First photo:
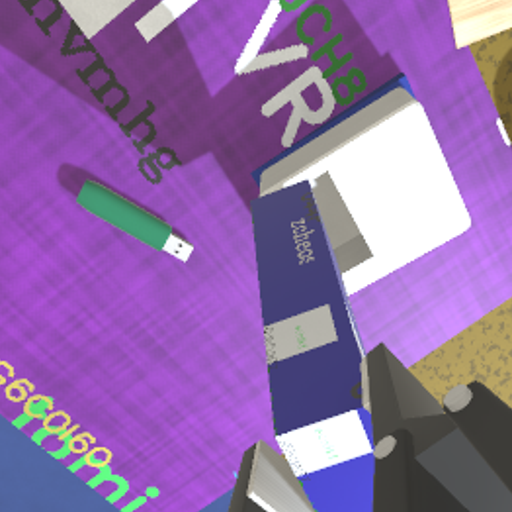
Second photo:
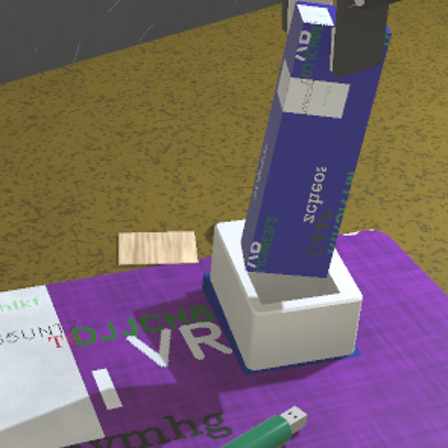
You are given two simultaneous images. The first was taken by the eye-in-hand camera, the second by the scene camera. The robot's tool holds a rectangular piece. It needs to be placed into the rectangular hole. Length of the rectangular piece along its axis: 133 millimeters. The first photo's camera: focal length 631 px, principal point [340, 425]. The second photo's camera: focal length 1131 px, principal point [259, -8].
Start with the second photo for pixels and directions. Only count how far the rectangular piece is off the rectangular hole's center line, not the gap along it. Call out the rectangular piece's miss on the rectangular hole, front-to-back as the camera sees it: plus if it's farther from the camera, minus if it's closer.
-12 mm
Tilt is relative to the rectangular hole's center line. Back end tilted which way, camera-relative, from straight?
Away from the camera.
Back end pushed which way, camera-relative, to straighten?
Toward the camera.
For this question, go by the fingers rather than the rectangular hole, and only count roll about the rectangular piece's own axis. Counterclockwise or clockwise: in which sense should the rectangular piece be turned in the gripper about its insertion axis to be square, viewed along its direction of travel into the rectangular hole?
Counterclockwise
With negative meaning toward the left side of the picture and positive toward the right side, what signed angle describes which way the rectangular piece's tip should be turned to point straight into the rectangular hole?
+6°
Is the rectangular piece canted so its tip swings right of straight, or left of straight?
Left
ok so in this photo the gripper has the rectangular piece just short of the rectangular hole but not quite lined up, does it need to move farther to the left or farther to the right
farther to the right
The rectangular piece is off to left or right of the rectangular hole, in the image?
Left
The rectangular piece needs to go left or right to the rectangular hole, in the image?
Right
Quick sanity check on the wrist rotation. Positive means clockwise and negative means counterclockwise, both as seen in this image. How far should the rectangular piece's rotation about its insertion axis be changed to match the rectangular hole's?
-11°
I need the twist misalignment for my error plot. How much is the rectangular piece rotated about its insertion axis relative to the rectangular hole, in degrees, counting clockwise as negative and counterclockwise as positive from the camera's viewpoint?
-11°
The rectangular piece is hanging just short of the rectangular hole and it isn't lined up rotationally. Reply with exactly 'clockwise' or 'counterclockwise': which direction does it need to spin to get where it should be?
counterclockwise
